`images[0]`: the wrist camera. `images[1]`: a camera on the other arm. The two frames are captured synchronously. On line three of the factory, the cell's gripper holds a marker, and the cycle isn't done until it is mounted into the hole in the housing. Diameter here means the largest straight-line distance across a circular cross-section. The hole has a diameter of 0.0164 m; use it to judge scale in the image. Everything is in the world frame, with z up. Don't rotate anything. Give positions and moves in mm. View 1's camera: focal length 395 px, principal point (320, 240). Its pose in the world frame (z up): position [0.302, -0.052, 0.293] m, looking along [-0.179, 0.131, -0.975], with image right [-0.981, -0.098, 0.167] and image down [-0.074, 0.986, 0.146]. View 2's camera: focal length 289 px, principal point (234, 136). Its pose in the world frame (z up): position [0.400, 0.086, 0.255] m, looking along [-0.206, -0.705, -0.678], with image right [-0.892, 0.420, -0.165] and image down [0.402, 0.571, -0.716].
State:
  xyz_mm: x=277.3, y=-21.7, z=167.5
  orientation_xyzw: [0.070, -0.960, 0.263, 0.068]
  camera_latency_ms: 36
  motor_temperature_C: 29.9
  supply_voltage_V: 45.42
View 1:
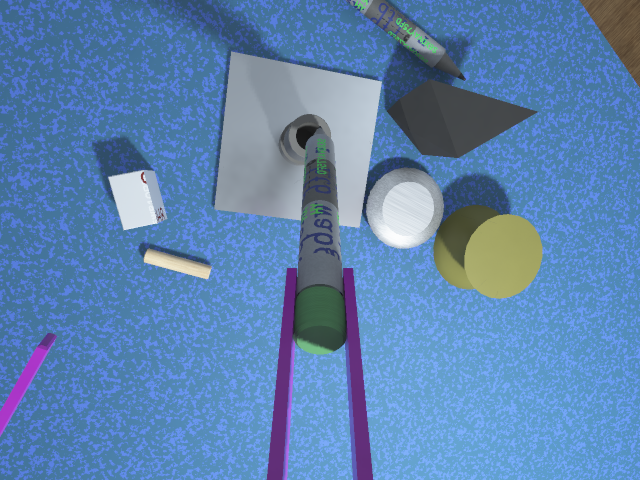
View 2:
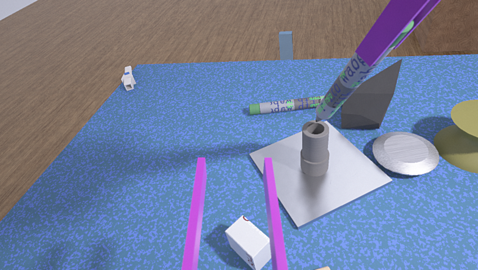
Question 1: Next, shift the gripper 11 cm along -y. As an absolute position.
x=277.3, y=-131.7, z=167.5
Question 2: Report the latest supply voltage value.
45.42 V
